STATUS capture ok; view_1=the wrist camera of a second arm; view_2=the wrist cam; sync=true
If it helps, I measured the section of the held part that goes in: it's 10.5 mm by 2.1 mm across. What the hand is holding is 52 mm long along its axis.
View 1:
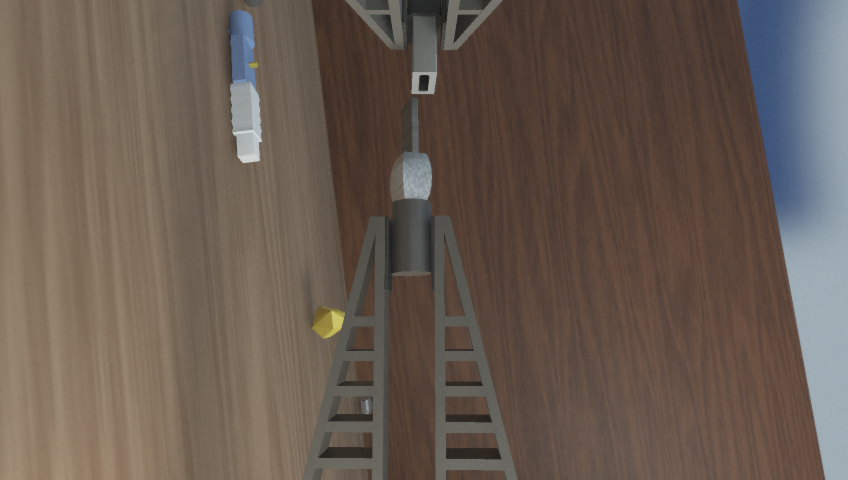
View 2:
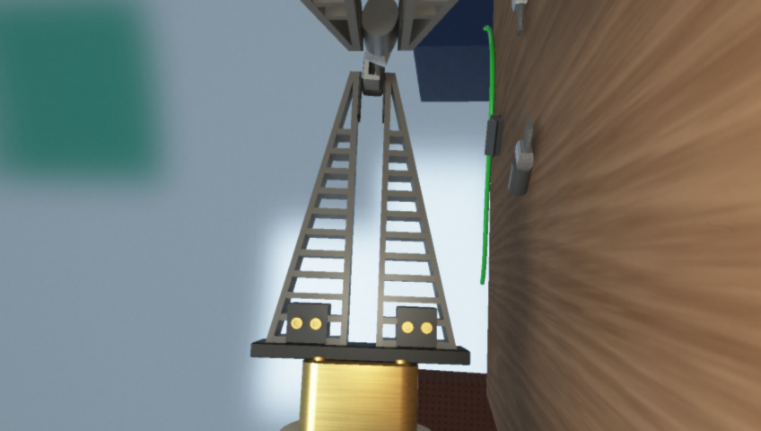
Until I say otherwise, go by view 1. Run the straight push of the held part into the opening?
No. Twist the held part 17° counterclockwise, as seen from its rear end. Move the held part 5 mm right and 4 mm away from the camera. Then push it straight in.

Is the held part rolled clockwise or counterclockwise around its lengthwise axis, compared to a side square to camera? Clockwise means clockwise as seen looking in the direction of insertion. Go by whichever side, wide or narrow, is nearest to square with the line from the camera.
clockwise

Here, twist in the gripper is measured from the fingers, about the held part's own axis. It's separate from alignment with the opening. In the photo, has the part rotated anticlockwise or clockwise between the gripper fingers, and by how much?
It has rotated 22° clockwise between the fingers.
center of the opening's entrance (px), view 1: x=423, y=83
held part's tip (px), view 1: x=409, y=104
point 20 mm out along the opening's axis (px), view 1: x=424, y=144
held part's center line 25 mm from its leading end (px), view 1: x=410, y=183
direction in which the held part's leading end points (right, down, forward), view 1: [-0.02, -0.99, 0.17]
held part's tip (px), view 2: x=382, y=64
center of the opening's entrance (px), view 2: x=372, y=61
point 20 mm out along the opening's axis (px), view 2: x=371, y=45
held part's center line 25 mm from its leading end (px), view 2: x=381, y=44
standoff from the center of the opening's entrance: 8 mm
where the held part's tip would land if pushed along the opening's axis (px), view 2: x=382, y=70
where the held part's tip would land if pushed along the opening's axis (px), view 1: x=409, y=78

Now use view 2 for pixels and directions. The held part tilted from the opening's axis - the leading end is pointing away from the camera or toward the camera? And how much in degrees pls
1° away

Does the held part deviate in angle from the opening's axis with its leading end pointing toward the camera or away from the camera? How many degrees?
1° away
